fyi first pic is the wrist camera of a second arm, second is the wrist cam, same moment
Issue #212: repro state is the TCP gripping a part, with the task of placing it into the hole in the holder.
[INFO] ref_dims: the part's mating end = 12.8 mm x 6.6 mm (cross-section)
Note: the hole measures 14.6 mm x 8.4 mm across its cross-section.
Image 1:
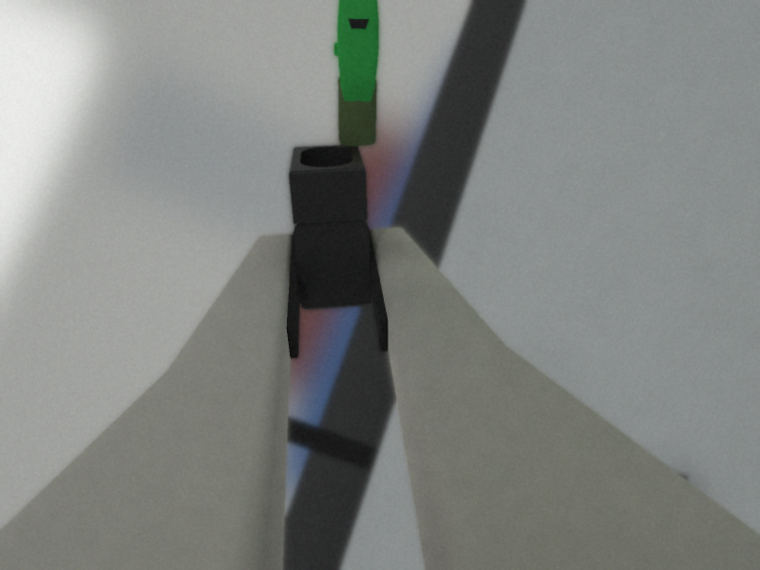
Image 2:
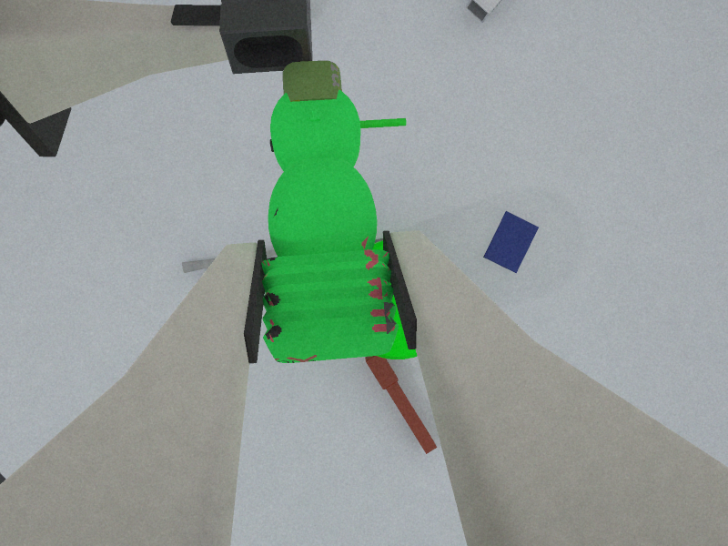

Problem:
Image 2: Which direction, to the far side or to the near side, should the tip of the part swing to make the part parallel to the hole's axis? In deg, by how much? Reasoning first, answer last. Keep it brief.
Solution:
Tip at (311, 71)
50 mm back along its center line: (327, 280)
If it were straight, that would be at (319, 276)
The difference has a component of 5.0 px to the far side
At about 2.21 px/mm, that's 5.0 / 2.21 = 2.3 mm
Its rear end leans asin(2.3 / 50) = 3° that way, so its tip points to the near side
So: far side, 3 degrees

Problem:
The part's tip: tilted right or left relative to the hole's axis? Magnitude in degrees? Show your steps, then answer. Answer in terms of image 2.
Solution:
Tip at (311, 71)
50 mm back along its center line: (327, 280)
If it were straight, that would be at (319, 276)
The difference has a component of 8.3 px right
At about 5.36 px/mm, that's 8.3 / 5.36 = 1.5 mm
Its rear end leans asin(1.5 / 50) = 2° that way, so its tip points left
So: left, 2 degrees

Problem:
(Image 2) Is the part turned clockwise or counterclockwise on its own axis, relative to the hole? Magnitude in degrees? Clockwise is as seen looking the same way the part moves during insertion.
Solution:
clockwise, 3 degrees

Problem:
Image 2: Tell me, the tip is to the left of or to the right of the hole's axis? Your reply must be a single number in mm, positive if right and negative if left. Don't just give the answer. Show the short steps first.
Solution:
Tip at (311, 71), hole at (268, 52)
Gap along the axis ≈ 0.6 mm
Pushed straight in, it lands at (311, 69)
Its miss has a component of 42.4 px right
Scale that way ≈ 4.63 px/mm
Offset = 42.4 / 4.63 = 9.2 mm
So: 9.2

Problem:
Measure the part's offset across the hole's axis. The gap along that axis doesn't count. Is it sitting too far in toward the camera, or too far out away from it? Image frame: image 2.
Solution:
Too far out away from it

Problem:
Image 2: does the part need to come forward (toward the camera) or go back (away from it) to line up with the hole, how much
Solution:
forward, 4.5 mm

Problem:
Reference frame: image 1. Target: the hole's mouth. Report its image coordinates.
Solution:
(326, 156)

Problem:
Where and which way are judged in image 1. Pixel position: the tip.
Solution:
(357, 139)

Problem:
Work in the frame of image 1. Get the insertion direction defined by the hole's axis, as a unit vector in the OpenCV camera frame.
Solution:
[0.03, 0.90, 0.43]

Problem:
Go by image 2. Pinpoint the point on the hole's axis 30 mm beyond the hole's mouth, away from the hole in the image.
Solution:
(268, 169)

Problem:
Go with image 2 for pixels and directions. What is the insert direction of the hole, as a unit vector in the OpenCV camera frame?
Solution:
[-0.07, -0.91, 0.41]

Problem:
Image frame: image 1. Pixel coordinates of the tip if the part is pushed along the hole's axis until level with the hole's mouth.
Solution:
(357, 143)

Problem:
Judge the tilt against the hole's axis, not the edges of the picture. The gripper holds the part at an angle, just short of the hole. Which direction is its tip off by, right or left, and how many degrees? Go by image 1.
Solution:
Left, 3 degrees

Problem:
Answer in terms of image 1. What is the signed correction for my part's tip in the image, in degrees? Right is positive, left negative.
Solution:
3°
